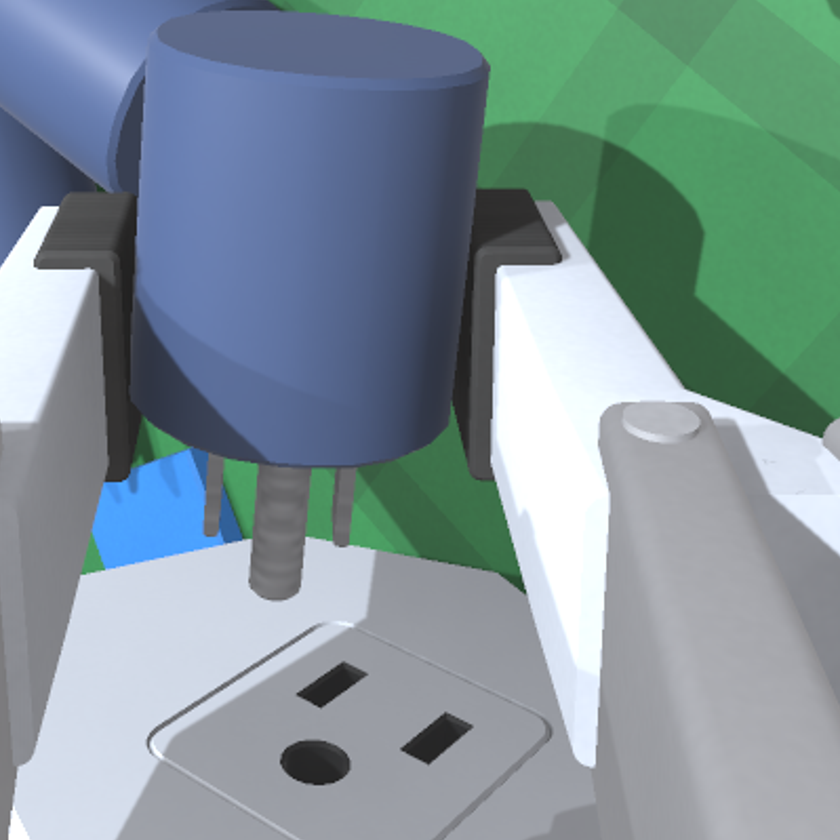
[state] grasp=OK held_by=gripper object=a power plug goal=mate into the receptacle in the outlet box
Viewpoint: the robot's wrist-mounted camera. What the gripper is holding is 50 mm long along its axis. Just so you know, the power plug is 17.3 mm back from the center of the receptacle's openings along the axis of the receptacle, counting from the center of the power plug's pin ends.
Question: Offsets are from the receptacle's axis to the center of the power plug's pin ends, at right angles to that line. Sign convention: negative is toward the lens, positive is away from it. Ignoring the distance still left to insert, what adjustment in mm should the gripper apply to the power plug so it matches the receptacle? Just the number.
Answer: -1.5
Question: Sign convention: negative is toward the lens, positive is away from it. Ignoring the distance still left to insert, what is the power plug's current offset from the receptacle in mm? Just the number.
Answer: 1.5
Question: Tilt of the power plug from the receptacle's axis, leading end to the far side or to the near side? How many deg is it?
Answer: Far side, 3 degrees
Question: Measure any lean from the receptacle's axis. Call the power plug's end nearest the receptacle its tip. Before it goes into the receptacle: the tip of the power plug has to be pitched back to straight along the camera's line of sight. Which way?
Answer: Toward the lens
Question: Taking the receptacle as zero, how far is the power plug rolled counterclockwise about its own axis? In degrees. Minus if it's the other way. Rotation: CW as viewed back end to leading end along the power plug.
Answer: 39
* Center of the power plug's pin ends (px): (275, 554)
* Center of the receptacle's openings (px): (352, 733)
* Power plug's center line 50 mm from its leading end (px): (319, 41)
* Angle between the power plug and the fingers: 92 degrees
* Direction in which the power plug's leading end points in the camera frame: [-0.07, 0.97, 0.24]
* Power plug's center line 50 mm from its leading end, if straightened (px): (297, 36)
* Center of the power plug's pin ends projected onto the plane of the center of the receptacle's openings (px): (268, 717)
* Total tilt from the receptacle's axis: 3 degrees
